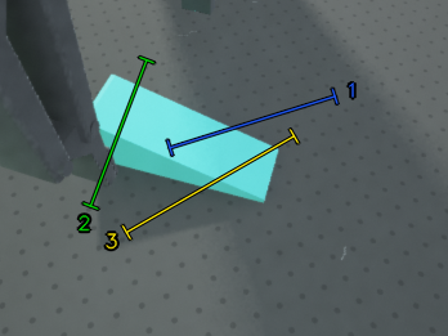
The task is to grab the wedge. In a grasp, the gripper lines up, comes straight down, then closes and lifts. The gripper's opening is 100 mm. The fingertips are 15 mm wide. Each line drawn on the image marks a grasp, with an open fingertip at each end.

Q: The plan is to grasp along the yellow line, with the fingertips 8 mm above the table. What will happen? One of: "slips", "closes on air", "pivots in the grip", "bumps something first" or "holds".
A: slips
